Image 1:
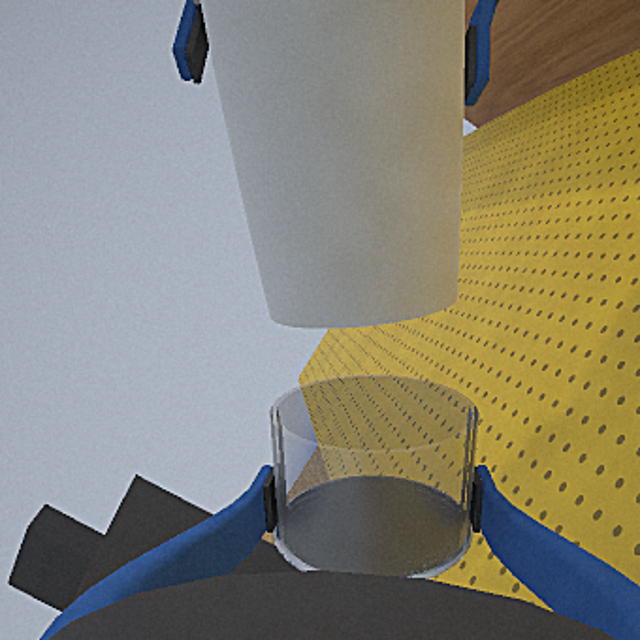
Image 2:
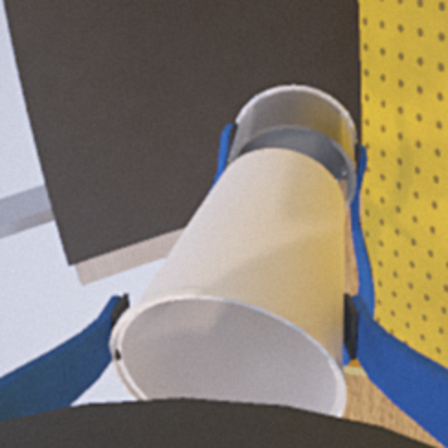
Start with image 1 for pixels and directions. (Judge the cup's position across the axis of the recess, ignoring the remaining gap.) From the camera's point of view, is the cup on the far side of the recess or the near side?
The far side
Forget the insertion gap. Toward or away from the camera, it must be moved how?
Toward the camera
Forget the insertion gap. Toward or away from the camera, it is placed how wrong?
Too far away from the camera
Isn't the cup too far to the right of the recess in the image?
No
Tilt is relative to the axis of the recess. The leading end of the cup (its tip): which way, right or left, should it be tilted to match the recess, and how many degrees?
Left, 6.0°
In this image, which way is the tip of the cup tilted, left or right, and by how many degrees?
Right, 6.0 degrees
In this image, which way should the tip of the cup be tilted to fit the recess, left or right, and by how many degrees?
Left, 6.0 degrees
